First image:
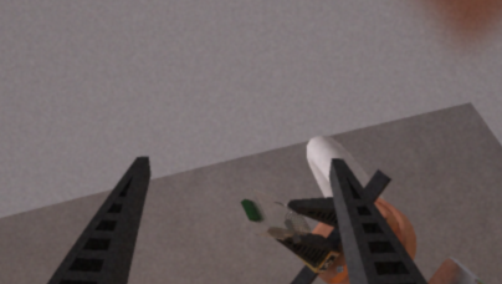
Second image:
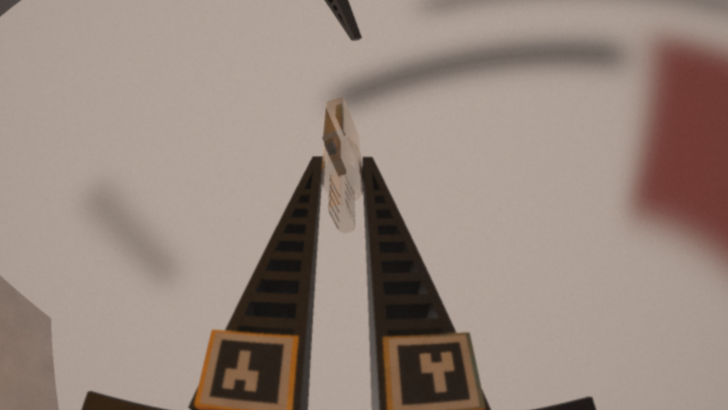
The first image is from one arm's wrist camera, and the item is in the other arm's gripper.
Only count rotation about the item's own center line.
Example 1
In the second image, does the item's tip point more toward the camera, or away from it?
Away
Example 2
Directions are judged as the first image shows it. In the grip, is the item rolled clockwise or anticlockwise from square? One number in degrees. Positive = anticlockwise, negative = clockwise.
-20
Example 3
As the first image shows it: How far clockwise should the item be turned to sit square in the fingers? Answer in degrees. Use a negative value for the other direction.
-20
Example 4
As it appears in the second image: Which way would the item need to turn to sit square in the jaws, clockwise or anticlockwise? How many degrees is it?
Clockwise, 20°
